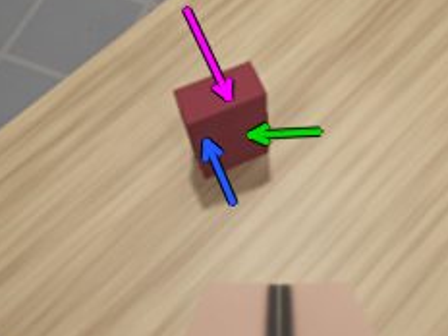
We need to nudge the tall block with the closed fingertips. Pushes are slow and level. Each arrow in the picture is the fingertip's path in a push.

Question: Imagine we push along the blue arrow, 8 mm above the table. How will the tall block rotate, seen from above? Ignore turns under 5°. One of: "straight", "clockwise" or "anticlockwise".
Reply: clockwise
